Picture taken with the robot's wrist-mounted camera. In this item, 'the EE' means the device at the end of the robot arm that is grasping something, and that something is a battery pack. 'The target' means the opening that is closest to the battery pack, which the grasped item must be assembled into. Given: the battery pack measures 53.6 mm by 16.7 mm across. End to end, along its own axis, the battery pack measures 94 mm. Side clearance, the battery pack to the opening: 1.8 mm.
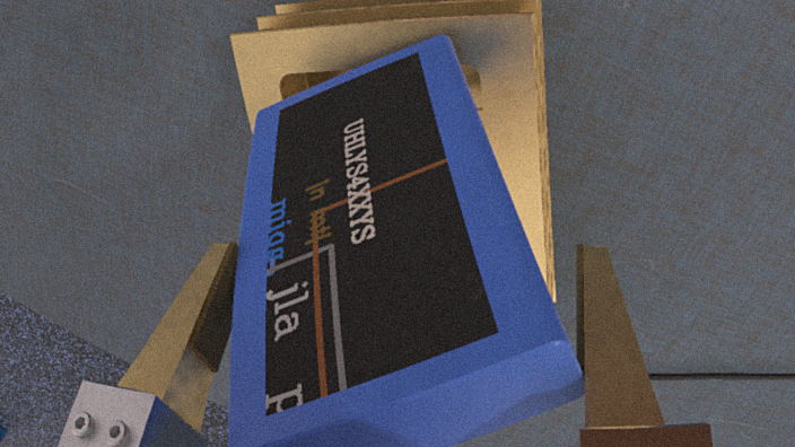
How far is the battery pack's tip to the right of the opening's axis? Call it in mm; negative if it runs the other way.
-1.4

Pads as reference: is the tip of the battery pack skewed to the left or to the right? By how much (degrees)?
left, 19 degrees

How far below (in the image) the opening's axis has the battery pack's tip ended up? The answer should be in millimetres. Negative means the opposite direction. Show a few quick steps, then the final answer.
Tip at (360, 97), opening at (377, 103)
Gap along the axis ≈ 9.0 mm
Pushed straight in, it lands at (370, 84)
Its miss has a component of 19.5 px toward the top of the picture
Scale that way ≈ 3.5 px/mm
Offset = 19.5 / 3.5 = 5.6 mm
Answer: -5.6

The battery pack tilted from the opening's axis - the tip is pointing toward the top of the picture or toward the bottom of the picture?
up

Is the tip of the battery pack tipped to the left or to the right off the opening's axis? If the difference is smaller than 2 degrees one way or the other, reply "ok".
left

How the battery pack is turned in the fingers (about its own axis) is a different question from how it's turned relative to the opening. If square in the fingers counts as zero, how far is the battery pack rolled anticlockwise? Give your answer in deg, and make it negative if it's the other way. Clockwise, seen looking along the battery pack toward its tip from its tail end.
11

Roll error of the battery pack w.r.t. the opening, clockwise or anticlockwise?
anticlockwise

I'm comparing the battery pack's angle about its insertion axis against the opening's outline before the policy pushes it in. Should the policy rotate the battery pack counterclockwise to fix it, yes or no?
No.
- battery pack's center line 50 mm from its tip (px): (373, 229)
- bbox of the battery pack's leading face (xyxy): [255, 32, 465, 159]
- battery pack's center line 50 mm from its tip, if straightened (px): (281, 202)
